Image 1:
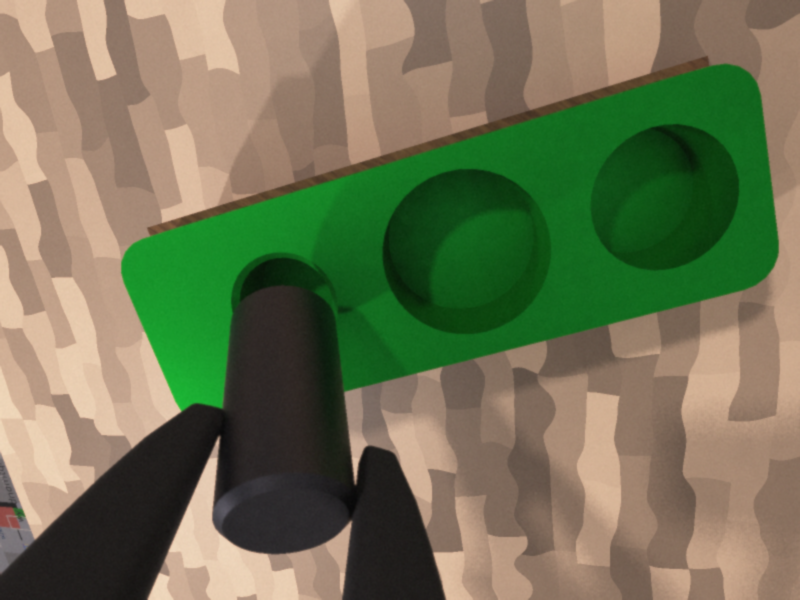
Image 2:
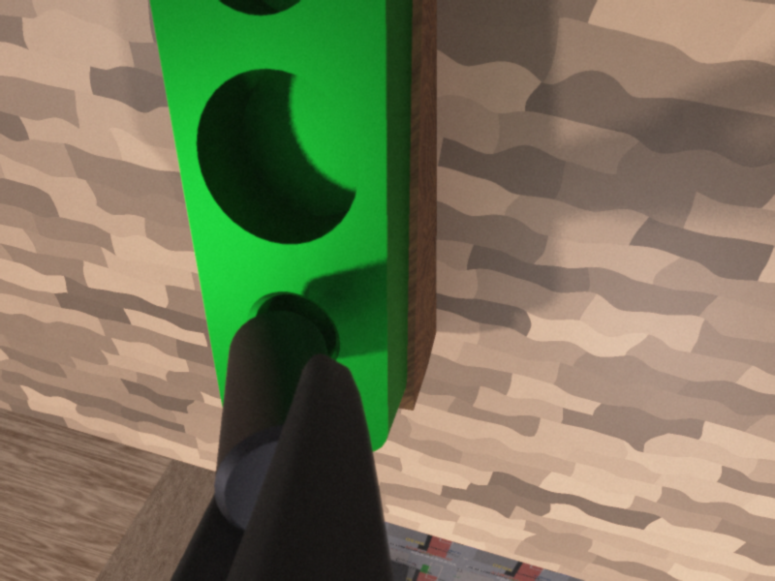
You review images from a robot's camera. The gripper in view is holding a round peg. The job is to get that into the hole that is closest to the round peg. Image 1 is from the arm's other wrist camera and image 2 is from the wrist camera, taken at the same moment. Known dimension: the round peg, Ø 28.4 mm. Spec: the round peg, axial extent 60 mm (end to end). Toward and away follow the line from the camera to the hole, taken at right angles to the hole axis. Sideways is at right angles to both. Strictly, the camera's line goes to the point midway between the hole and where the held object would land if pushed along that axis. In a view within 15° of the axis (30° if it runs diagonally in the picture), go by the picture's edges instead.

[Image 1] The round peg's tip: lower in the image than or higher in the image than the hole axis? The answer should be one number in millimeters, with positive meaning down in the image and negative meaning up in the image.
+1

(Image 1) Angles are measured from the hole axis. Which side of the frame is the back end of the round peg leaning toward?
Right

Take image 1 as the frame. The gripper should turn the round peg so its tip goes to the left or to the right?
So the tip goes to the right.

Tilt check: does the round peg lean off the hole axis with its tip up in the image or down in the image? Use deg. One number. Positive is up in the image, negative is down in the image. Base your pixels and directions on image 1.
+24

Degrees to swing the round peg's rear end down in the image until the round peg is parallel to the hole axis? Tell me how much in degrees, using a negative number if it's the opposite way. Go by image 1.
-24
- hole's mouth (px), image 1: [284, 305]
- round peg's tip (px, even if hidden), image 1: [284, 321]
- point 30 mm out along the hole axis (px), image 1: [254, 338]
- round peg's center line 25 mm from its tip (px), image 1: [285, 389]
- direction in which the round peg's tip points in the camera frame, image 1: [-0.17, -0.64, 0.75]
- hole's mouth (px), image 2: [292, 336]
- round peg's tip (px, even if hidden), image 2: [278, 351]
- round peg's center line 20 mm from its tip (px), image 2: [280, 386]
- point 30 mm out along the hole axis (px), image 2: [249, 391]
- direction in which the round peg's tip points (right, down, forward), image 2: [-0.22, -0.36, 0.91]
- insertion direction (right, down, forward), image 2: [0.25, -0.44, 0.87]
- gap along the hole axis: 14 mm
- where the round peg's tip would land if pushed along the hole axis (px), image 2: [296, 328]
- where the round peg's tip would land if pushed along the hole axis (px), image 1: [295, 307]
